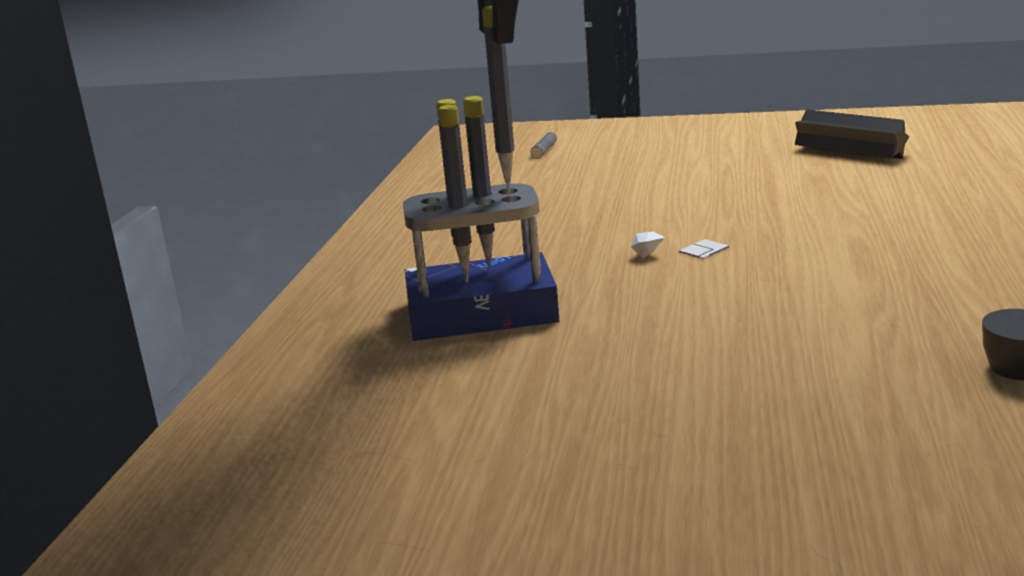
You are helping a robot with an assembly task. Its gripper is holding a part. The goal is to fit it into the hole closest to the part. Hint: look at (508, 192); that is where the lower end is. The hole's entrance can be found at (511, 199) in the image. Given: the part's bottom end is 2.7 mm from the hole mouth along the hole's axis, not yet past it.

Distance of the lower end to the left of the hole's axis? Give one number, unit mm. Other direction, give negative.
0.8

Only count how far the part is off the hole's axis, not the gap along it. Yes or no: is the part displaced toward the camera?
No

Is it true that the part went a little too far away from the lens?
Yes

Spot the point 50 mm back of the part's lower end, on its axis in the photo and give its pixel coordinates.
(500, 100)

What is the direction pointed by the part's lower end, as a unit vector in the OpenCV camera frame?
[0.09, 0.92, 0.38]

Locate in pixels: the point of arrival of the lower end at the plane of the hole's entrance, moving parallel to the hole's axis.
(509, 197)
